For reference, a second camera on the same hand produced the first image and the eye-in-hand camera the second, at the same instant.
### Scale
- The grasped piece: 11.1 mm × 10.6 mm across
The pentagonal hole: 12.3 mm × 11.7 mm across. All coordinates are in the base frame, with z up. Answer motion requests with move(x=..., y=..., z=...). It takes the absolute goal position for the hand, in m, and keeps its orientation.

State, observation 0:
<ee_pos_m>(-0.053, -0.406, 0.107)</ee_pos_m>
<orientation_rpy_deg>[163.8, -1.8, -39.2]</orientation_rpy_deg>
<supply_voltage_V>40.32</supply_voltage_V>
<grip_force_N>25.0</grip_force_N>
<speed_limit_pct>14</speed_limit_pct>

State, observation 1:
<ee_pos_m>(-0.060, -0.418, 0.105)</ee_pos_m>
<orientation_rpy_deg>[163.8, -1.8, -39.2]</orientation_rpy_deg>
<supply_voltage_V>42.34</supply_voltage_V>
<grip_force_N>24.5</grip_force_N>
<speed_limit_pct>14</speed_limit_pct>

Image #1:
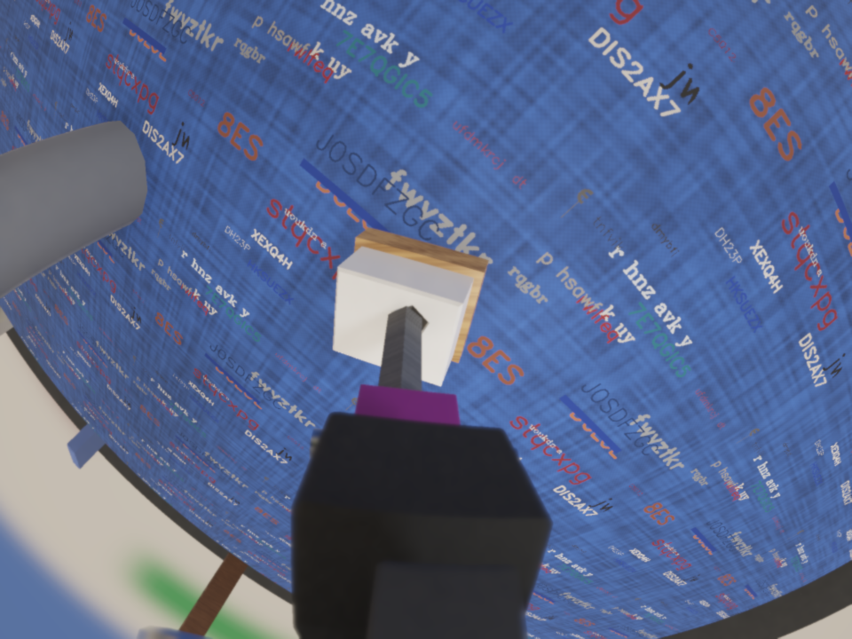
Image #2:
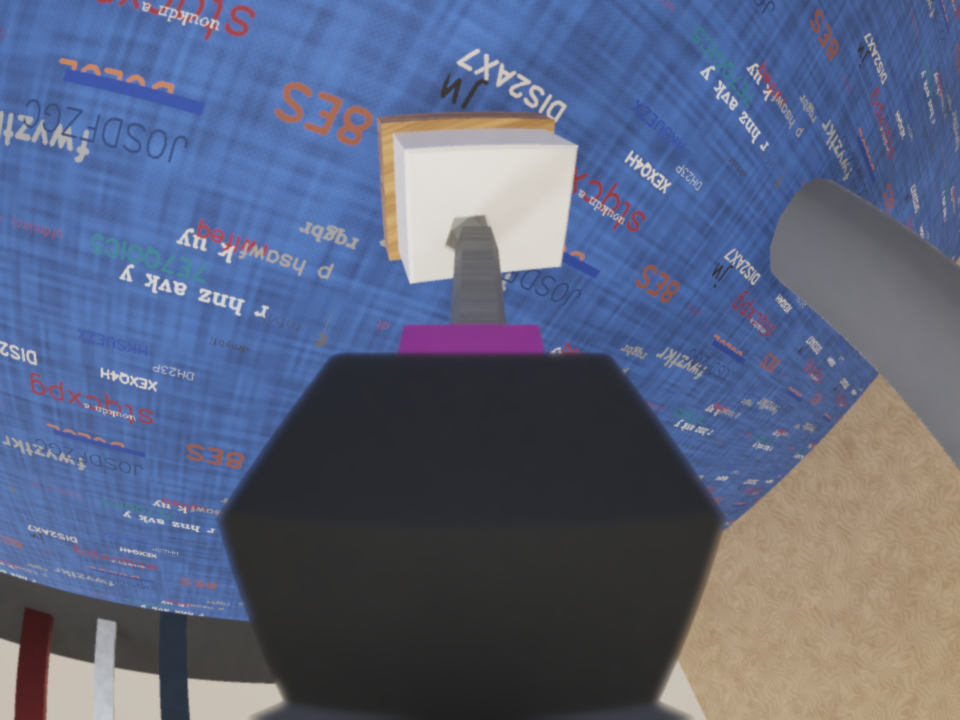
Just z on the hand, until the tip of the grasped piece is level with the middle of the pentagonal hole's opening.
move(x=-0.060, y=-0.418, z=0.103)

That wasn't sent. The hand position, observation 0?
(-0.053, -0.406, 0.107)

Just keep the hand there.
move(x=-0.060, y=-0.418, z=0.105)
